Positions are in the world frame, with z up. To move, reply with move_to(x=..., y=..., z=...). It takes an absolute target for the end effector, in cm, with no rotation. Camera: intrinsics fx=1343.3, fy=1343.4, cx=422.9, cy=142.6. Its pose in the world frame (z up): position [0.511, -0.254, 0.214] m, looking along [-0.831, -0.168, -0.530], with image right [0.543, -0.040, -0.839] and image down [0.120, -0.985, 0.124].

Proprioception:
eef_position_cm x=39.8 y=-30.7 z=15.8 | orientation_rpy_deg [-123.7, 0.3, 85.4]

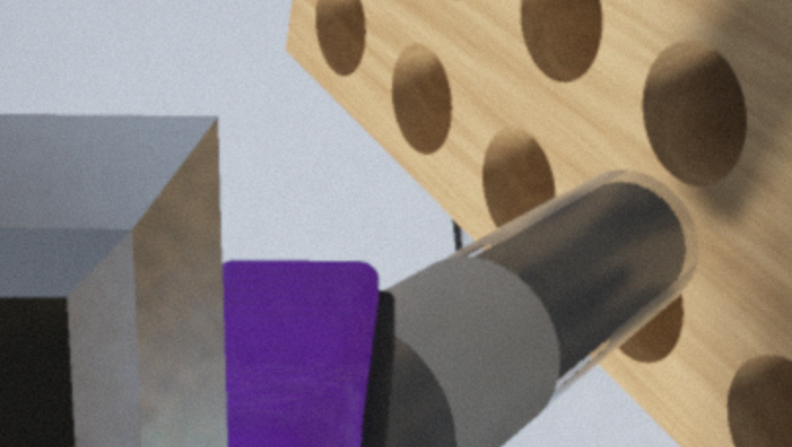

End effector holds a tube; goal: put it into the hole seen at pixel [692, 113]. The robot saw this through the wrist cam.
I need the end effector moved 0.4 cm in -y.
move_to(x=39.8, y=-31.1, z=15.8)
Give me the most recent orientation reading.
[-123.7, 0.3, 85.4]
